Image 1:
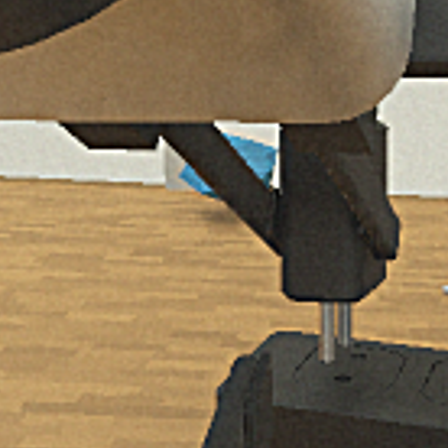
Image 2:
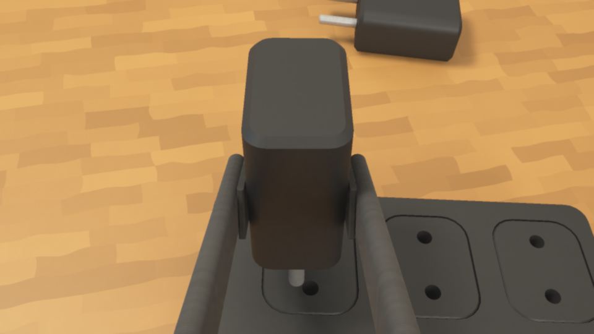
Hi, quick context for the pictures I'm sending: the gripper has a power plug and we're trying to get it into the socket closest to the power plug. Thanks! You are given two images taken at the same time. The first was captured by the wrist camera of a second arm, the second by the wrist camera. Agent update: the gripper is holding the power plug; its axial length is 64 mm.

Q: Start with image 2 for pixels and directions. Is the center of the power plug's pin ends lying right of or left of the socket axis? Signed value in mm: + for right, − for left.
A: -4.3

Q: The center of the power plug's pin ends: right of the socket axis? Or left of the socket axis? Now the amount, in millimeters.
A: left, 4.3 mm

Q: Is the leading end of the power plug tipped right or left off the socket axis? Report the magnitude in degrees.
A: right, 4°

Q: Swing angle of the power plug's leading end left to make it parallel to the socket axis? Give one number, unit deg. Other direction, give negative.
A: 4

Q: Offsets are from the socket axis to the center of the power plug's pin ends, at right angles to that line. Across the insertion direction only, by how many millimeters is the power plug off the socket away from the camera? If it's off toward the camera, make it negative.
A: -1.0 mm

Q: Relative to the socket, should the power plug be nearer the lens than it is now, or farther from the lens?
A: Farther

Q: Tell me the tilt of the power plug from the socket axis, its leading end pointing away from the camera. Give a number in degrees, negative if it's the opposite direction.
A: -5

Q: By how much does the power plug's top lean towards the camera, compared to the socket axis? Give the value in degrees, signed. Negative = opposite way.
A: -5

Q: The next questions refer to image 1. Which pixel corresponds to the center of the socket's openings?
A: (351, 367)

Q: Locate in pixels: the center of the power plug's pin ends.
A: (336, 352)

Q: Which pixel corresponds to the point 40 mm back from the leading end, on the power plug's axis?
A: (336, 211)

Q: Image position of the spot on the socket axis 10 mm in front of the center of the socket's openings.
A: (352, 334)

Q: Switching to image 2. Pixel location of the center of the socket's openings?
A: (310, 259)

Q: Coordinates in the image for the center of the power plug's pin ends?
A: (296, 253)

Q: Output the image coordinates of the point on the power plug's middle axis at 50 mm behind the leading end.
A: (297, 129)

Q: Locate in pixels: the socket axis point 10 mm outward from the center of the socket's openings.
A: (312, 242)

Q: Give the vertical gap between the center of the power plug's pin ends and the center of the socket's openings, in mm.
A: 3.9 mm

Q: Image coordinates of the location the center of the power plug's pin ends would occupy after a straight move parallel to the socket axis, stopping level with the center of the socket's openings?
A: (295, 260)

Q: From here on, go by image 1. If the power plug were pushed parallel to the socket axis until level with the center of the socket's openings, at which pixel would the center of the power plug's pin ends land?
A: (336, 365)
